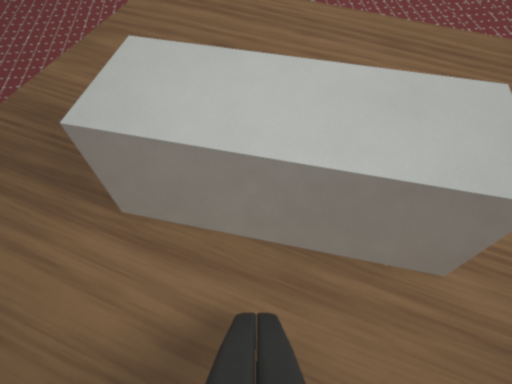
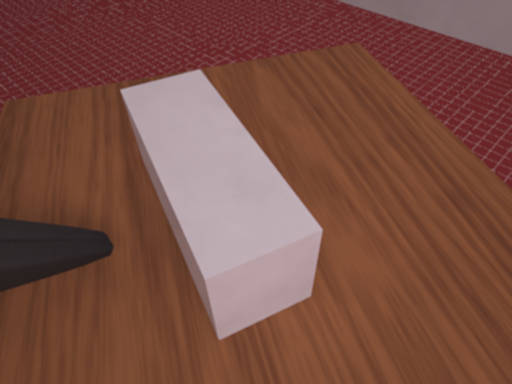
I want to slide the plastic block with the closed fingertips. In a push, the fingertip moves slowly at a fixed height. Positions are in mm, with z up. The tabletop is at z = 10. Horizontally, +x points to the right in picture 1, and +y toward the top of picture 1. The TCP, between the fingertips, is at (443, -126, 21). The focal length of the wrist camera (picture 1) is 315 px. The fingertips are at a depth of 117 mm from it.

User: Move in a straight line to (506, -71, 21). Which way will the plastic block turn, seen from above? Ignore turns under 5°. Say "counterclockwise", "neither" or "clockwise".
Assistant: counterclockwise

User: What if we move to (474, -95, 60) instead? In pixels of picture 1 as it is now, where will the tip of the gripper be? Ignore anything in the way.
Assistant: (353, 191)

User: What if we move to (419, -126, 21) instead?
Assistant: (192, 317)
